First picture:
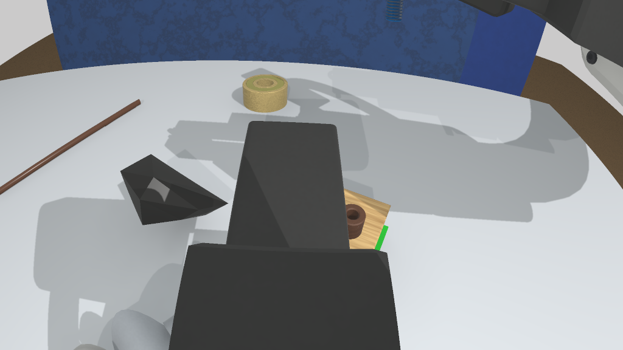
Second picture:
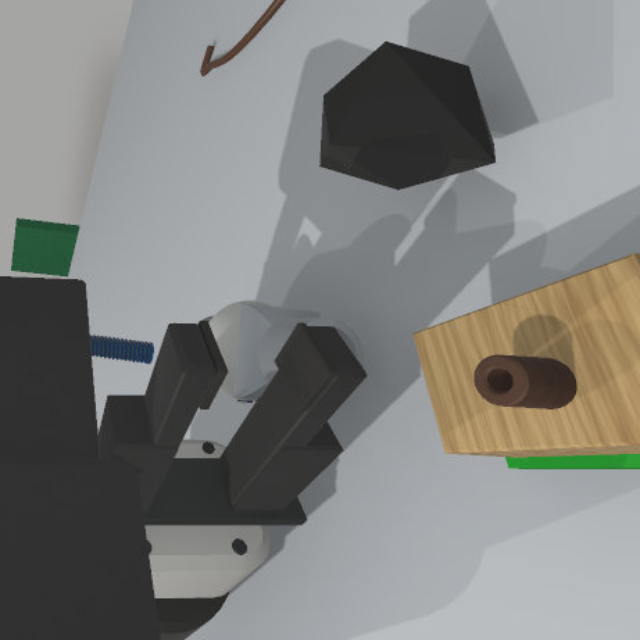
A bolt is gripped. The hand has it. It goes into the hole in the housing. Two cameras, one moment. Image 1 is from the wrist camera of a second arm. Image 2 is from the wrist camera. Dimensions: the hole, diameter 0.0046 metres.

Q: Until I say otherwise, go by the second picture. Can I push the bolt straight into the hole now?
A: No. Tilt the bolt's rear end 4.2° toward the bottom of the picture, pivoting on its tip. Shift the bolt 1.1 mm toward the bottom of the picture and 4.3 mm to the far side. Then guide it straight in.
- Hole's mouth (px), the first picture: (352,213)
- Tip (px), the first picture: (393,19)
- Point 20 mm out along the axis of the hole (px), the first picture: (361,174)
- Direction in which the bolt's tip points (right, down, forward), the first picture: [0.03, 0.72, 0.70]
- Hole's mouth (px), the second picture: (497,380)
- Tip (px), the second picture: (150,353)
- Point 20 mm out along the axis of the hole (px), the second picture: (394,374)
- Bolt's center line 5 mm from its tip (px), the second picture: (122,349)
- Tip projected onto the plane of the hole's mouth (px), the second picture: (523,375)
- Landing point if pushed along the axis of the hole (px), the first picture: (357,205)
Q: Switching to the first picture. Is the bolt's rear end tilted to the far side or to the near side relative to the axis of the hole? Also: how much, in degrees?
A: 2.0° to the far side
